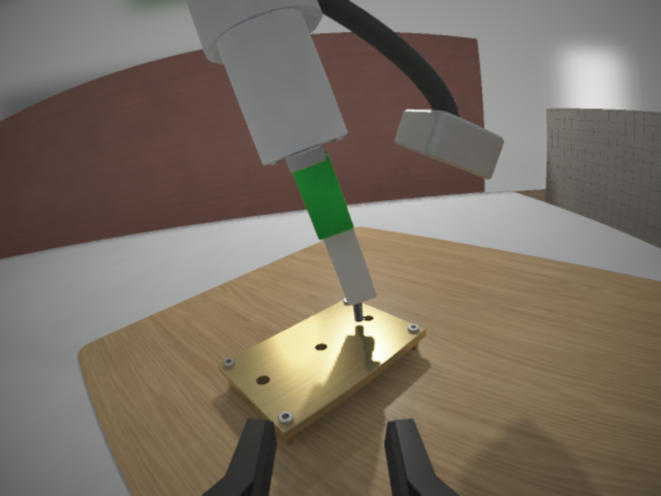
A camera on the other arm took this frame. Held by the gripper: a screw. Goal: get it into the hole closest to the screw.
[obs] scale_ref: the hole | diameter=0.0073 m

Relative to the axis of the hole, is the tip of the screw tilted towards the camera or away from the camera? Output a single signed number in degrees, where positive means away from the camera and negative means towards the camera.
0
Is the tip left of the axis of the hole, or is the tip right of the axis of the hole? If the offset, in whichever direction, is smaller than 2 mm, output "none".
Left
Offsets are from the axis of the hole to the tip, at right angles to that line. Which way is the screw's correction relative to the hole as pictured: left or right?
Right
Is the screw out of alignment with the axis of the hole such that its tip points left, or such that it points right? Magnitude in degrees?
2 degrees right
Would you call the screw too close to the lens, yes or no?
Yes
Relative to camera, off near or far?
Near
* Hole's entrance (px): [368, 318]
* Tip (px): [359, 320]
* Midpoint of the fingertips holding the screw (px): [360, 289]
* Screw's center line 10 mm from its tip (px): [357, 305]
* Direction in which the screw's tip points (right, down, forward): [0.13, 0.93, 0.34]
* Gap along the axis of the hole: 2.8 mm
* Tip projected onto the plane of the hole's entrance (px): [359, 324]
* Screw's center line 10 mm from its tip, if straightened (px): [358, 305]
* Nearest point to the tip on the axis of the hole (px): [367, 314]
